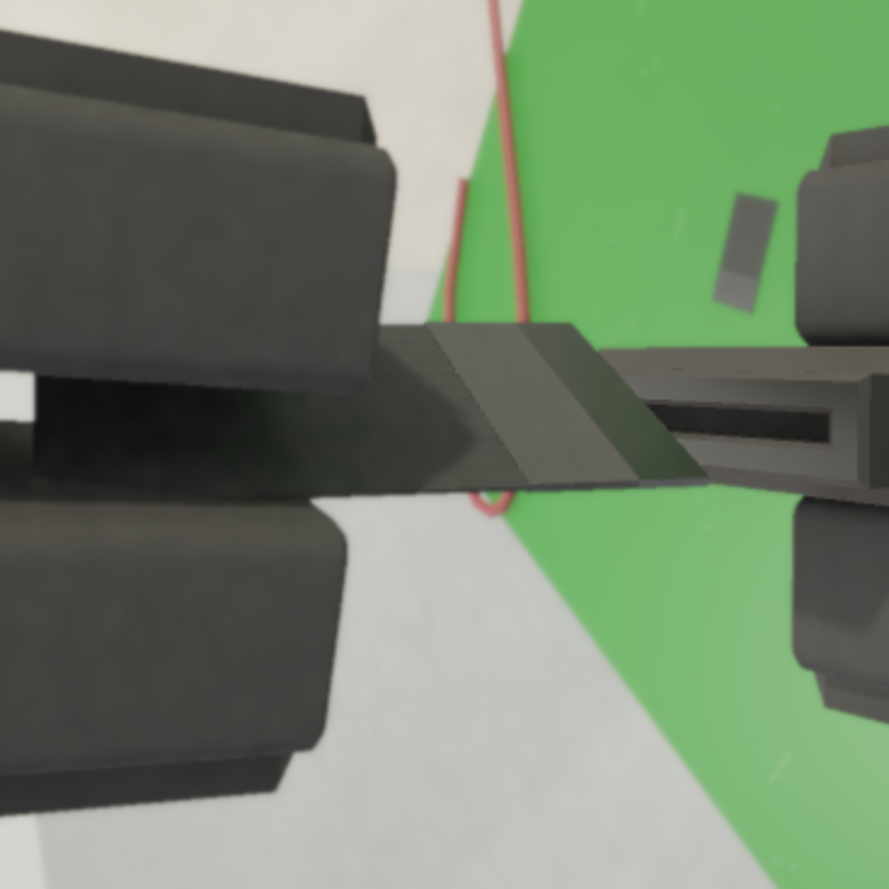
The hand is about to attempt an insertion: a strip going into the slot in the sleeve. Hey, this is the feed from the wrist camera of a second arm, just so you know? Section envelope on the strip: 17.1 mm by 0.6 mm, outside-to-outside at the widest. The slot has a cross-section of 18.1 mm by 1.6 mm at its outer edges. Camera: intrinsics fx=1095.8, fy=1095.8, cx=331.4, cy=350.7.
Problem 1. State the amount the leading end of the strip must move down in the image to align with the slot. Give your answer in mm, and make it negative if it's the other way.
1.4
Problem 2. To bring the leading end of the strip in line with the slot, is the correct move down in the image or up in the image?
Down
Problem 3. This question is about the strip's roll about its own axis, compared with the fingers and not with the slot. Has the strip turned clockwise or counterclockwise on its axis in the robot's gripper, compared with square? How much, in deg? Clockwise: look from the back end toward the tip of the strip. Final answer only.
21.0° clockwise
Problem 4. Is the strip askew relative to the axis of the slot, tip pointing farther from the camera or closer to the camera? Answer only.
Closer
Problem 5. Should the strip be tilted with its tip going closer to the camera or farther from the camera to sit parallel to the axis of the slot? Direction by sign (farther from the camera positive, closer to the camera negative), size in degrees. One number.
18.2
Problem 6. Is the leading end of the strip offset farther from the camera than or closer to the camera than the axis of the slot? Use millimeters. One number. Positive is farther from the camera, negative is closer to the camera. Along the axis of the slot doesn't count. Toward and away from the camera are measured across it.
1.4
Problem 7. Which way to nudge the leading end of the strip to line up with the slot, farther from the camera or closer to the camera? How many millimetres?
1.4 mm closer
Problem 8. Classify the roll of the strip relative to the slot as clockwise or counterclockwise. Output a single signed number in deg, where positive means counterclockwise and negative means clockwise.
-29.0
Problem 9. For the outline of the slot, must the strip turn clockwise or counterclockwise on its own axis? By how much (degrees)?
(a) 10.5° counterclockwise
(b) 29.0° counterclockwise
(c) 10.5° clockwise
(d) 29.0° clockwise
b
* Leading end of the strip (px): [632, 395]
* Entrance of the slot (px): [680, 419]
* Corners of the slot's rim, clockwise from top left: [566, 400], [826, 413], [826, 444], [565, 424]
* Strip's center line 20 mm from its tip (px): [292, 399]
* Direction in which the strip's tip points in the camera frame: [0.97, 0.00, 0.26]
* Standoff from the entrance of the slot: 2.4 mm
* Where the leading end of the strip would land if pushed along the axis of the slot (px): [660, 395]
